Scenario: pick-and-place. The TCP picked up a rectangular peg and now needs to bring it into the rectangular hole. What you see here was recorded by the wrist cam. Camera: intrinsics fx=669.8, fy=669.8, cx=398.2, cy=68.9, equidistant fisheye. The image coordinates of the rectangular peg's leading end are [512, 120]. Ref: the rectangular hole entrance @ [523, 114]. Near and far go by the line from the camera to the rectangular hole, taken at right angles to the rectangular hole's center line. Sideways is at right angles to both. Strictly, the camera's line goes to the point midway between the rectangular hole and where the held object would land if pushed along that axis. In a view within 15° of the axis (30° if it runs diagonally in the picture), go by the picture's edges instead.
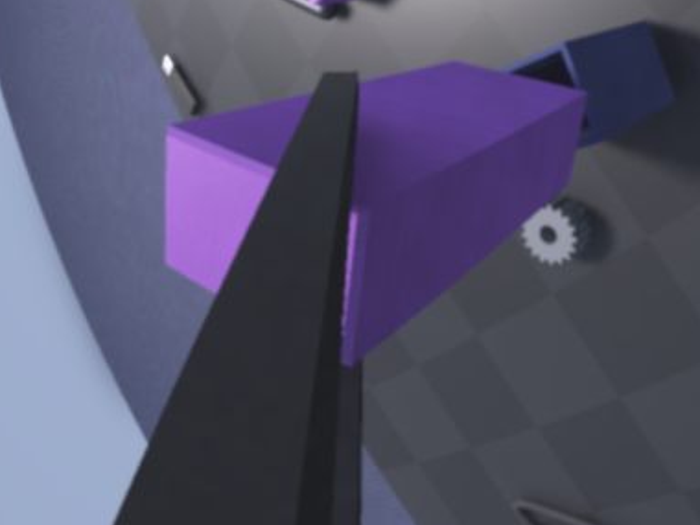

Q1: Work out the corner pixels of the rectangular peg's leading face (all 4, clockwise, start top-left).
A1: [459, 65], [583, 94], [567, 177], [447, 142]
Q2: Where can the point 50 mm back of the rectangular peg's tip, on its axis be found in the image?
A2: [426, 161]
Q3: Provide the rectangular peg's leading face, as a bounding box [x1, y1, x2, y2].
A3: [447, 65, 583, 177]
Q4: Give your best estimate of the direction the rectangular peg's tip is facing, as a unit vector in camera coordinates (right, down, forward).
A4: [0.52, -0.11, 0.85]
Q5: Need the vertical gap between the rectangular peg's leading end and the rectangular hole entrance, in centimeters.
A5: 1.13 cm
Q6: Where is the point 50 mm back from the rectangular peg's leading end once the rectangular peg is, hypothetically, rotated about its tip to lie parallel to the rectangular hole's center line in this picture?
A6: [385, 169]
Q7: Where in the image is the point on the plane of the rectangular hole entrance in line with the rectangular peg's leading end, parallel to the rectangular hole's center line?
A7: [534, 111]
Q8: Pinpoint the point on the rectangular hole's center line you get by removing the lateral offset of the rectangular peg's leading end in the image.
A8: [501, 122]
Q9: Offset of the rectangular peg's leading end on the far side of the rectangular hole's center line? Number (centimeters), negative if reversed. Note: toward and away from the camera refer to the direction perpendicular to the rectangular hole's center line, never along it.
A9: -0.40
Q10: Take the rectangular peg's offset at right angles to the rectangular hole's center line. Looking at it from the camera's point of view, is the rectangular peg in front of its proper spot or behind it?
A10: front
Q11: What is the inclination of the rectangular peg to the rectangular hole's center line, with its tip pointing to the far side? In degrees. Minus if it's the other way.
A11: 14
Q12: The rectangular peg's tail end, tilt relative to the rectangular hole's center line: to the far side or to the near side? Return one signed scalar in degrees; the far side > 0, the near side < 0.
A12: -14
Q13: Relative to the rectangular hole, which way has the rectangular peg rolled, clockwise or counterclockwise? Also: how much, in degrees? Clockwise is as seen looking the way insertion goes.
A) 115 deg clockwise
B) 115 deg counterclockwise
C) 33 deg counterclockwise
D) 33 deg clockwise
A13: D
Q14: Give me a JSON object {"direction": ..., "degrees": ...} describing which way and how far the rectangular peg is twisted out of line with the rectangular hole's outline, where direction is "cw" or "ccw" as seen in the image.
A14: {"direction": "cw", "degrees": 33}
